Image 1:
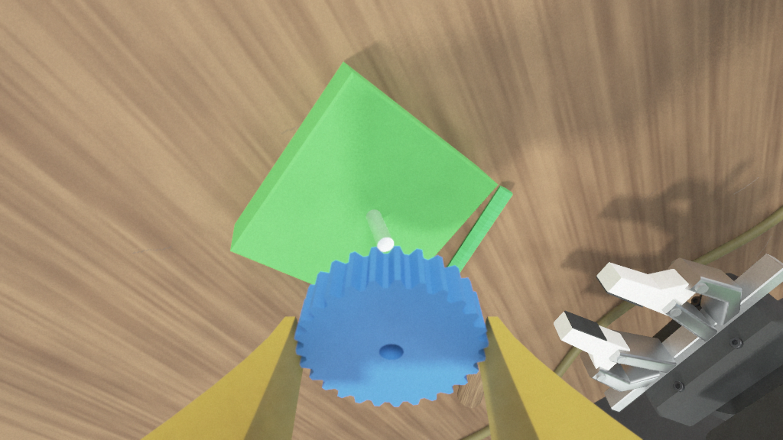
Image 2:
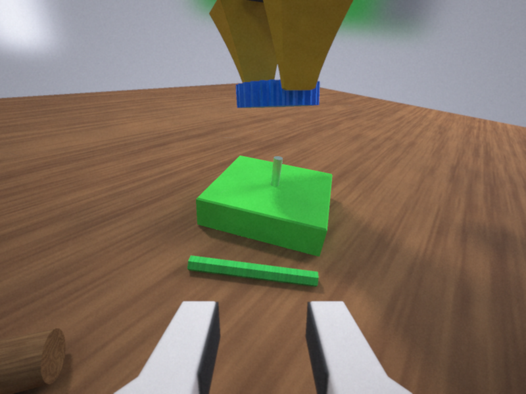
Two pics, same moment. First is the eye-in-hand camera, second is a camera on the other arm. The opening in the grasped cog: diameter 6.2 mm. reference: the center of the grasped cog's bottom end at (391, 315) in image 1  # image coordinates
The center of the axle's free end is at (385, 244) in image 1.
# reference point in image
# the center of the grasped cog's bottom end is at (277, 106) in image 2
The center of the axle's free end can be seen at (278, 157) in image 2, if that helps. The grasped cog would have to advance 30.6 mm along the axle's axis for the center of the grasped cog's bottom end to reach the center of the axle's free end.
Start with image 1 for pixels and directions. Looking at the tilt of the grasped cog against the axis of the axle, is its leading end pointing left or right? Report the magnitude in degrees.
Right, 14°
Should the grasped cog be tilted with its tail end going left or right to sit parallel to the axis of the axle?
Right
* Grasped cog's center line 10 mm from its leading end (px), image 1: (391, 344)
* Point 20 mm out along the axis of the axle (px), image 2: (282, 127)
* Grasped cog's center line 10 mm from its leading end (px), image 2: (277, 88)
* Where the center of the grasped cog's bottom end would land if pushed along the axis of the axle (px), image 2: (271, 154)
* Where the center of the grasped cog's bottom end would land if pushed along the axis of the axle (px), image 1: (368, 251)
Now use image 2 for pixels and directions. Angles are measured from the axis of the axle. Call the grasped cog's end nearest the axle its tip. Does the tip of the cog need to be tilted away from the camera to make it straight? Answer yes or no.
yes
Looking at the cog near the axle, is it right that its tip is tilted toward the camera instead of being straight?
Yes
